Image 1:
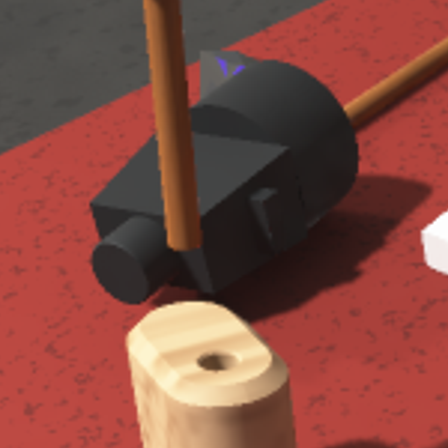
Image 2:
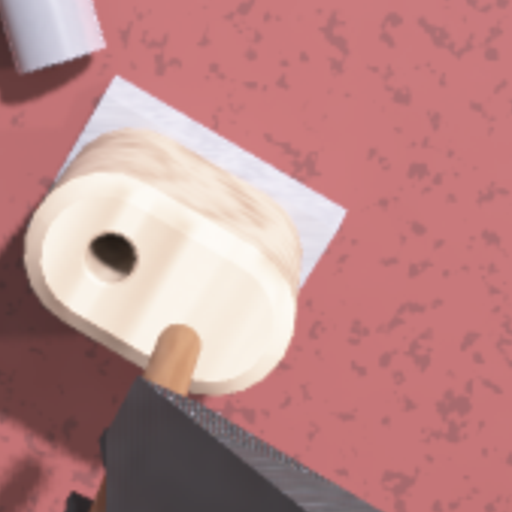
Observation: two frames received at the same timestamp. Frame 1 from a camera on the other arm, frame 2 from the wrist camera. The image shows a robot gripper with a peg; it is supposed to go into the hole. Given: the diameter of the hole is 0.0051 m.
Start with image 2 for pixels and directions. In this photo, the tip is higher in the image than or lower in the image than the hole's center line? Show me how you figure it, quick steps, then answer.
Tip at (179, 344), hole at (110, 259)
Gap along the axis ≈ 12.0 mm
Pushed straight in, it lands at (188, 314)
Its miss has a component of 51.8 px down in the image
Scale that way ≈ 9.85 px/mm
Offset = 51.8 / 9.85 = 5.3 mm
So: lower
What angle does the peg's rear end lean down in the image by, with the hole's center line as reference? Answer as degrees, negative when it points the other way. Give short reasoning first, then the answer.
Tip at (179, 344)
10 mm back along its center line: (167, 375)
If it were straight, that would be at (170, 372)
The difference has a component of 3.8 px down in the image
At about 10.69 px/mm, that's 3.8 / 10.69 = 0.4 mm
Its rear end leans asin(0.4 / 10) = 2° that way, so its tip points up in the image
So: 2
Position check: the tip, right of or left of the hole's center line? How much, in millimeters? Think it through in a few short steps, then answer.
Tip at (179, 344), hole at (110, 259)
Gap along the axis ≈ 12.0 mm
Pushed straight in, it lands at (188, 314)
Its miss has a component of 80.3 px right
Scale that way ≈ 10.1 px/mm
Offset = 80.3 / 10.1 = 8.0 mm
So: right, 8.0 mm
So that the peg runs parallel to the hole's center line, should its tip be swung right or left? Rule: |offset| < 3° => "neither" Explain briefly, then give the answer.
Tip at (179, 344)
10 mm back along its center line: (167, 375)
If it were straight, that would be at (170, 372)
The difference has a component of 2.3 px left
At about 11.11 px/mm, that's 2.3 / 11.11 = 0.2 mm
Its rear end leans asin(0.2 / 10) = 1° that way, so its tip points right
So: neither
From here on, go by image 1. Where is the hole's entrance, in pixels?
(219, 360)
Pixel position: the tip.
(185, 244)
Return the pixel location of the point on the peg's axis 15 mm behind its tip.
(174, 129)
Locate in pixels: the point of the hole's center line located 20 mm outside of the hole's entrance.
(199, 213)
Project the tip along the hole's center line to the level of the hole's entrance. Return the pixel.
(196, 328)
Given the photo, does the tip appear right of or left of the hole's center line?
left
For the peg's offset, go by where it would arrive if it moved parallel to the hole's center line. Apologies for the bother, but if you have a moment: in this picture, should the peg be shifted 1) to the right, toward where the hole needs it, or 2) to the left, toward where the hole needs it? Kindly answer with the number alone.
1
